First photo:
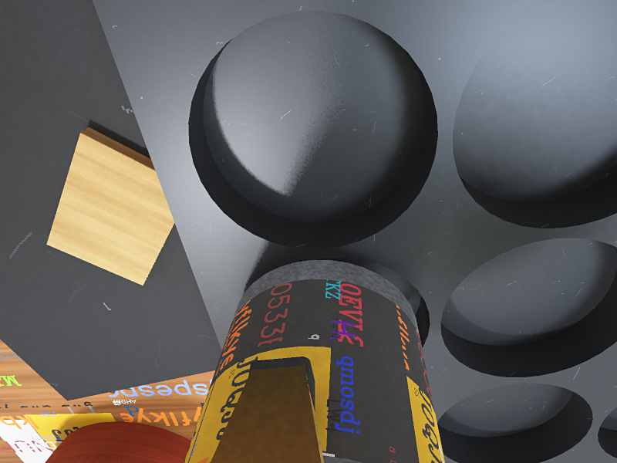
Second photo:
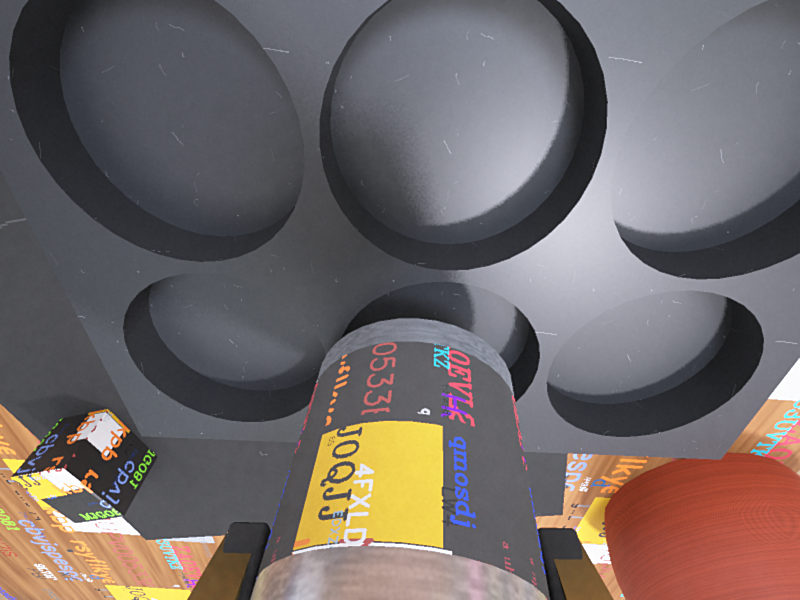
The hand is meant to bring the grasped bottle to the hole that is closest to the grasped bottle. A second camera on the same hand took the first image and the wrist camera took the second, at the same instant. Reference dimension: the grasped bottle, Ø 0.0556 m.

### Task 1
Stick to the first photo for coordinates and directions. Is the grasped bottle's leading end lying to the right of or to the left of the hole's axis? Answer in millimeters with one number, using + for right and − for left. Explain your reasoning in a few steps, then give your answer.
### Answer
Leading end at (324, 329), hole at (336, 330)
Gap along the axis ≈ 5.5 mm
Pushed straight in, it lands at (324, 316)
Its miss has a component of 11.7 px left
Scale that way ≈ 3.08 px/mm
Offset = 11.7 / 3.08 = 3.8 mm
Answer: -3.8
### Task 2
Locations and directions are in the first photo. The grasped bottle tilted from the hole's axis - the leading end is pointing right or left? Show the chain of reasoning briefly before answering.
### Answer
Leading end at (324, 329)
30 mm back along its center line: (318, 416)
If it were straight, that would be at (324, 420)
The difference has a component of 5.9 px left
At about 4.02 px/mm, that's 5.9 / 4.02 = 1.5 mm
Its rear end leans asin(1.5 / 30) = 3° that way, so its leading end points right
Answer: right
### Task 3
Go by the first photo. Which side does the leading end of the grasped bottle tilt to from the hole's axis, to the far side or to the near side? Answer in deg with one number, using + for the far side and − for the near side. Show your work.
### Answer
If it were straight, the grasped bottle would be seen about 47° from end-on
It's seen about 45° from end-on
Its rear end leans 47 - 45 = 2° to the near side, so its leading end points to the far side
Answer: +2
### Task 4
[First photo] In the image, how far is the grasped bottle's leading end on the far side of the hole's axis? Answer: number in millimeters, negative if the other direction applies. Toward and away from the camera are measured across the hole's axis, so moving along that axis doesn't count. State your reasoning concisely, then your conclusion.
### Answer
The first photo: leading end at (324, 329), hole at (336, 330)
The second photo: leading end at (414, 385), hole at (437, 365)
Let g be the gap along the axis, d the offset away from the first photo's camera, and s the offset to the right in the first photo
s ≈ -3.8 mm
In the first photo it looks -0.4 mm out along the axis: 0.74 g + 0.68 d + 0.01 s = -0.4
In the second photo it looks -7.2 mm across the axis (right is positive): 0.98 d + 0.21 s = -7.2
Solving: g = 5.5 mm, d = -6.5 mm
Answer: -6.5
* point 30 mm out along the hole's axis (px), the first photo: (339, 414)
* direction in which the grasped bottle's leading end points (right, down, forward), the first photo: [0.08, -0.52, 0.85]
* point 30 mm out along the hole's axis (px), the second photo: (442, 452)
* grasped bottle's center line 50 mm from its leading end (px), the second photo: (402, 577)
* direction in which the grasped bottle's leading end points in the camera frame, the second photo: [0.08, -0.61, 0.79]
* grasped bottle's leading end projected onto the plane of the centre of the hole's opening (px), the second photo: (414, 372)
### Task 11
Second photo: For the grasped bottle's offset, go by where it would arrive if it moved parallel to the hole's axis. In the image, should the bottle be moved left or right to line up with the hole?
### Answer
Right
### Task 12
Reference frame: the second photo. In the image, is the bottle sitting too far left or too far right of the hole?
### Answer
Left
